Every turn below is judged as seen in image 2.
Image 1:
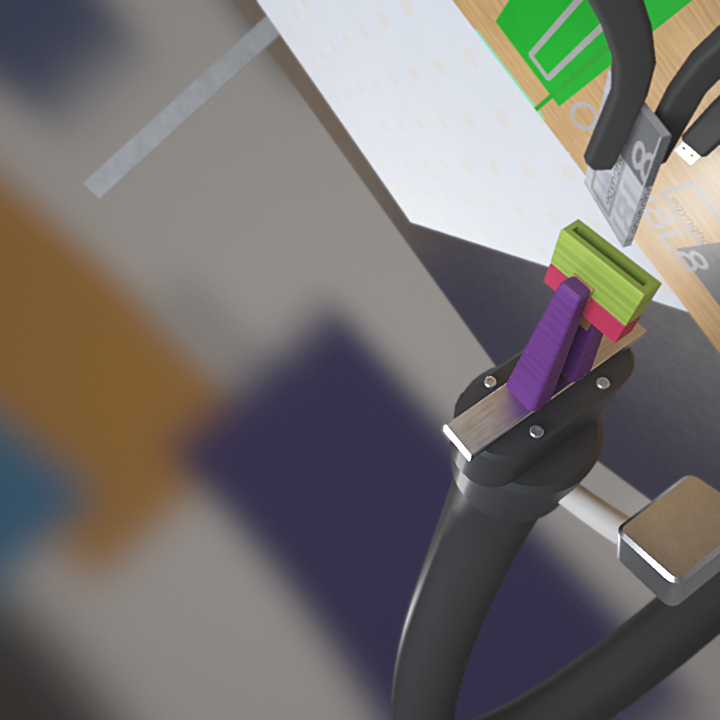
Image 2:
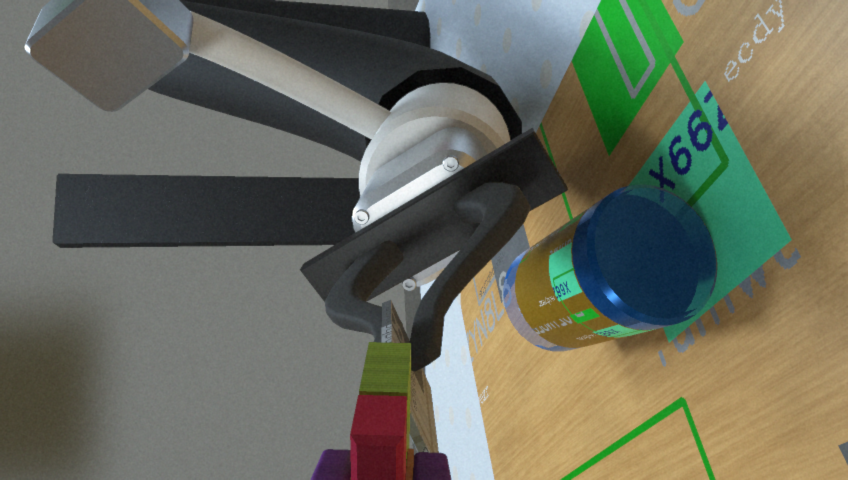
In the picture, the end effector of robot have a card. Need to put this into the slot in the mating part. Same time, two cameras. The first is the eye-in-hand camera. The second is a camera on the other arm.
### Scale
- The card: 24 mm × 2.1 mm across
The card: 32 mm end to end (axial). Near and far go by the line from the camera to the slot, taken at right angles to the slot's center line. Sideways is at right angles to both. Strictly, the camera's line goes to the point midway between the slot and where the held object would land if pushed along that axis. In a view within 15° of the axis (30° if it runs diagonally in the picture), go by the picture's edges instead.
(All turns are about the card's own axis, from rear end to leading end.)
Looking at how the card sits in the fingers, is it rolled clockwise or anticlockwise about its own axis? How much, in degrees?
Clockwise, 11°
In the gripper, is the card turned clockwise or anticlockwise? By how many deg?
Clockwise, 11°
